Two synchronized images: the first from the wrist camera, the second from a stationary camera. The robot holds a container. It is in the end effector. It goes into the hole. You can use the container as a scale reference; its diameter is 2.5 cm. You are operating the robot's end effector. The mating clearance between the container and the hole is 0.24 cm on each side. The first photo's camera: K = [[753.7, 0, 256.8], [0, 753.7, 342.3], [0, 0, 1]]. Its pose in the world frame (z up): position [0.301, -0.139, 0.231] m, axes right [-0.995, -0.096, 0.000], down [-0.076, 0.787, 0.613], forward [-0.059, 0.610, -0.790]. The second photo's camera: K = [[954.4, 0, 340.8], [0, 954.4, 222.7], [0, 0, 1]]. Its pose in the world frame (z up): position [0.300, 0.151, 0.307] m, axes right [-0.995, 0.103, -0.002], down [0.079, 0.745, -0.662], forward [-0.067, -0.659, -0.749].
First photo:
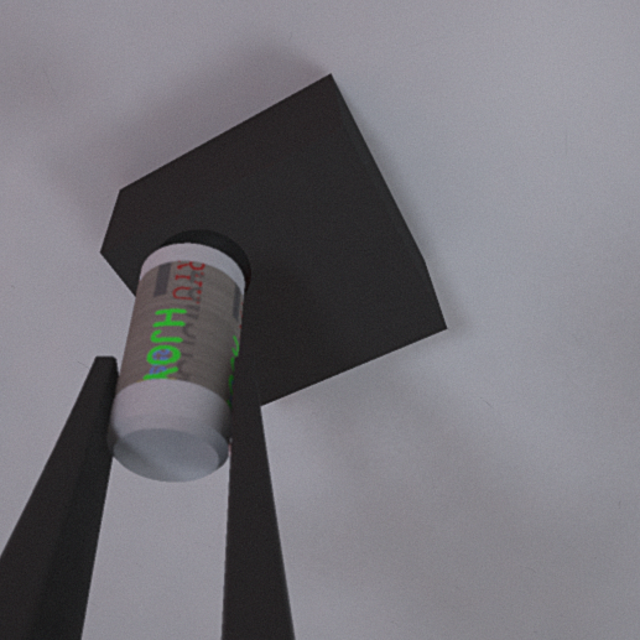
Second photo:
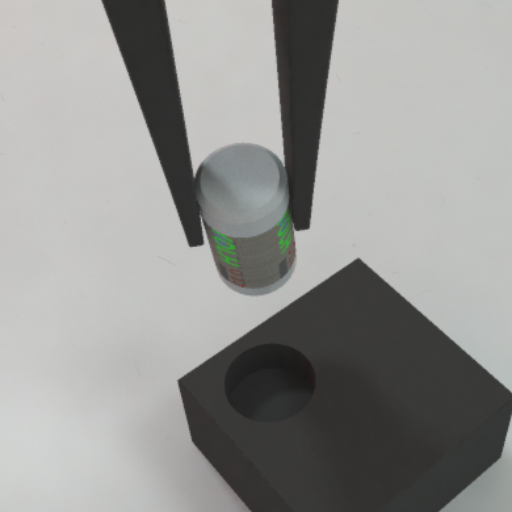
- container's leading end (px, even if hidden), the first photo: (193, 275)
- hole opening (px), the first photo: (201, 273)
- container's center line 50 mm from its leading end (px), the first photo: (166, 453)
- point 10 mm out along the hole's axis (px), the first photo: (199, 292)
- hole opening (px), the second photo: (270, 381)
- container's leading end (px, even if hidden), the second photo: (256, 261)
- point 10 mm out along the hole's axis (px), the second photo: (268, 364)
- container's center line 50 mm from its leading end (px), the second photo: (240, 179)
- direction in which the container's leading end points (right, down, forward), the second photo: [0.01, 0.47, 0.88]
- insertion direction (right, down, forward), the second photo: [0.00, 0.66, 0.75]
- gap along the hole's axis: 35 mm
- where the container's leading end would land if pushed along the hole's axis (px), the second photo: (263, 327)
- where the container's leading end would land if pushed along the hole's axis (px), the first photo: (202, 207)

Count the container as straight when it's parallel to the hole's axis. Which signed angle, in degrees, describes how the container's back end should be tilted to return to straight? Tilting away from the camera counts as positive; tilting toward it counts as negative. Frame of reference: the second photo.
+13.2°

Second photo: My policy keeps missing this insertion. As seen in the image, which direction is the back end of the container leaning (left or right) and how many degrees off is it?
Left, 2.4 degrees

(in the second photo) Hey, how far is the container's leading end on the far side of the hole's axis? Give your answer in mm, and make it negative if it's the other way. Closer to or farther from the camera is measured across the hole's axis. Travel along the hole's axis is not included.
22
